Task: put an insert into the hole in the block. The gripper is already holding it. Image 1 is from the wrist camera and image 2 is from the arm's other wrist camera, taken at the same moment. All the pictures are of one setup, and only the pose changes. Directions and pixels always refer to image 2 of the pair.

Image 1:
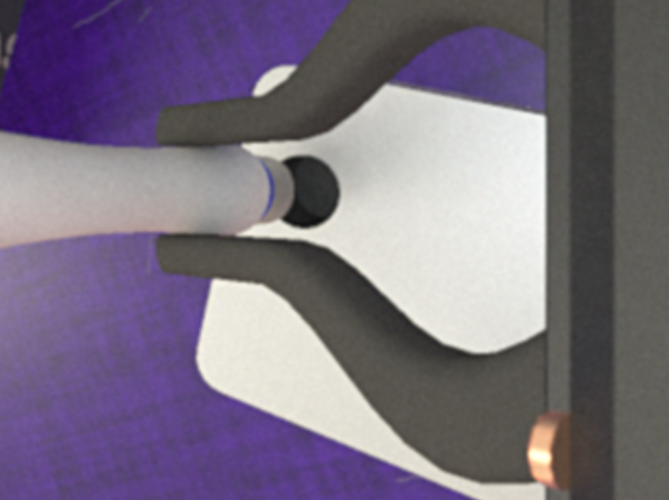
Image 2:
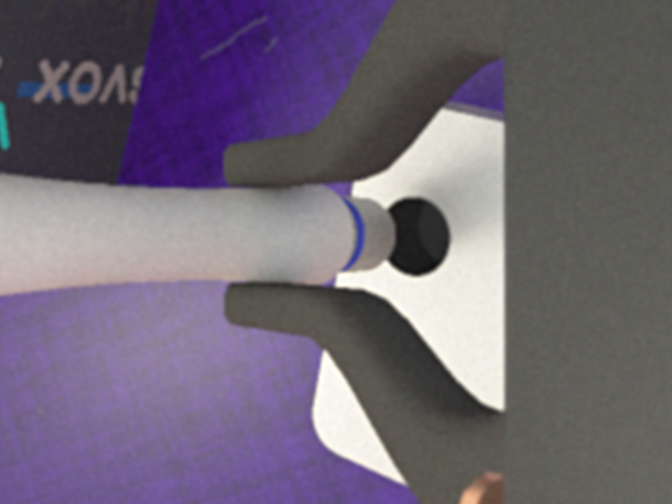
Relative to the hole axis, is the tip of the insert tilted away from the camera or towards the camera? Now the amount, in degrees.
Towards, 1°
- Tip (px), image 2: (367, 234)
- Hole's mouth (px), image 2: (413, 236)
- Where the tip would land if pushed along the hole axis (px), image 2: (392, 229)
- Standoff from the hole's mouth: 7.0 mm

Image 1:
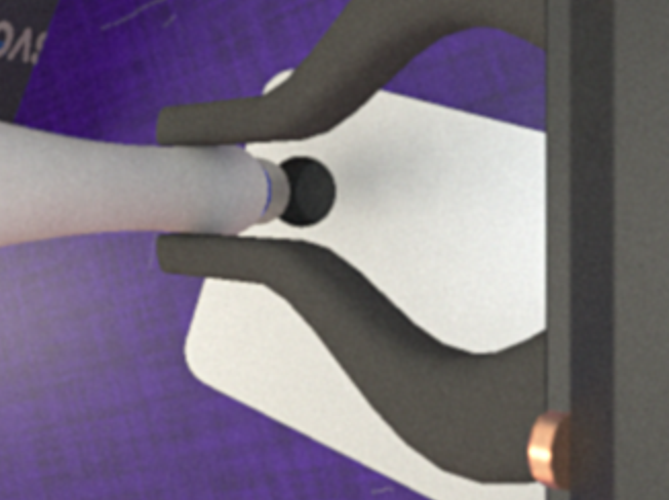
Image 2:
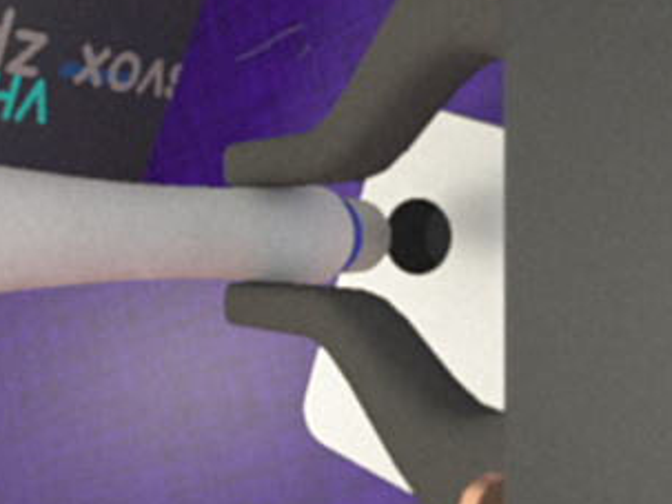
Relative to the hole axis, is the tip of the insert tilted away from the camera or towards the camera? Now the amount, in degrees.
Away, 2°
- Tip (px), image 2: (362, 236)
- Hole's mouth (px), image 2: (416, 236)
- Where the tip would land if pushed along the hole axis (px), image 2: (405, 236)
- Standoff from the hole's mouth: 11.5 mm

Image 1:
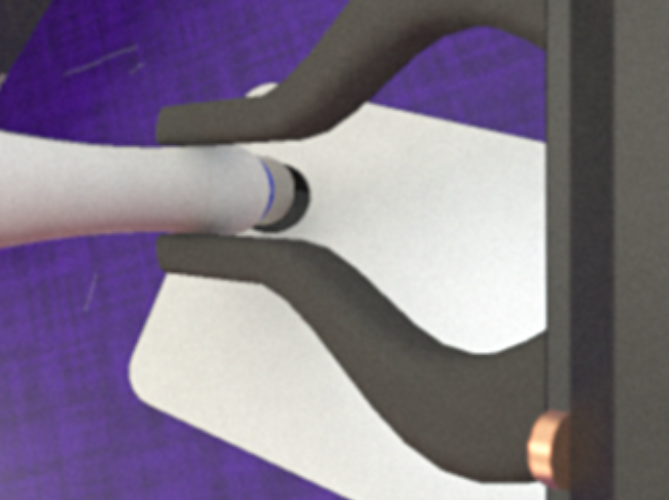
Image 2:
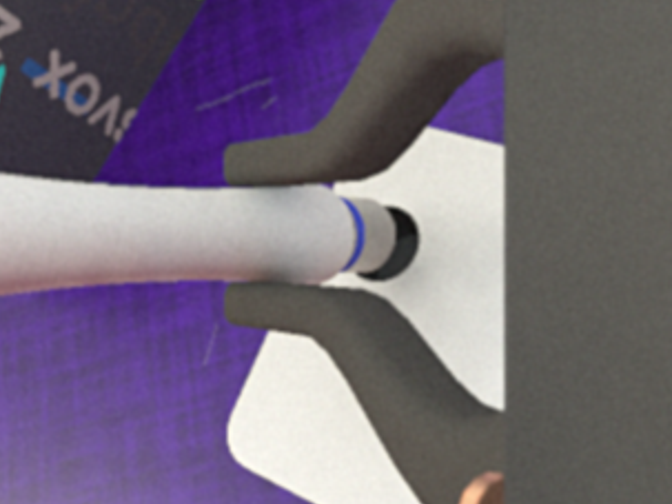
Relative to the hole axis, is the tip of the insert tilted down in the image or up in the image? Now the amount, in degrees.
Up, 17°
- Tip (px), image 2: (367, 234)
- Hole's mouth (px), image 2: (381, 243)
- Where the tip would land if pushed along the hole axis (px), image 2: (380, 246)
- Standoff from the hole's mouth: 4.9 mm
